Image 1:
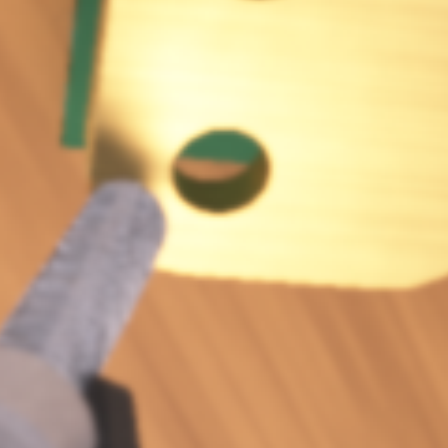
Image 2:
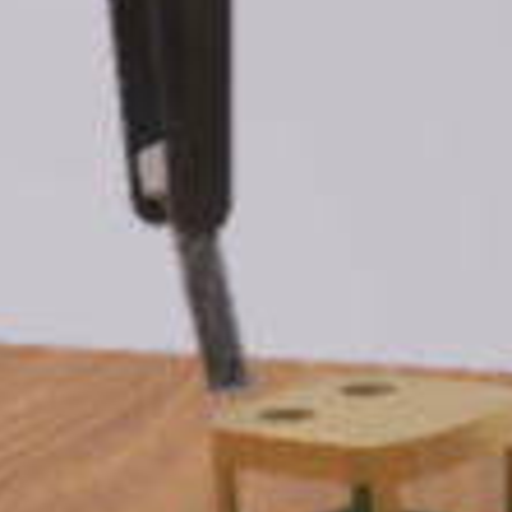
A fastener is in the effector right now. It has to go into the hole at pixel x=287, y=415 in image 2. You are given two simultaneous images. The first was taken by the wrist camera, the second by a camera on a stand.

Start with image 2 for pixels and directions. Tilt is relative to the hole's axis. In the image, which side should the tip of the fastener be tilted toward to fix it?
Left
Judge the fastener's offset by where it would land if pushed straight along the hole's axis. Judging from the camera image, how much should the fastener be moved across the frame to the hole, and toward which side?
11 mm toward the right
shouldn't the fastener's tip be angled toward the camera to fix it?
no
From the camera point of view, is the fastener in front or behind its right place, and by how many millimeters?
Behind, 2 mm
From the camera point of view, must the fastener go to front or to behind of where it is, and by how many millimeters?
To front, 2 mm
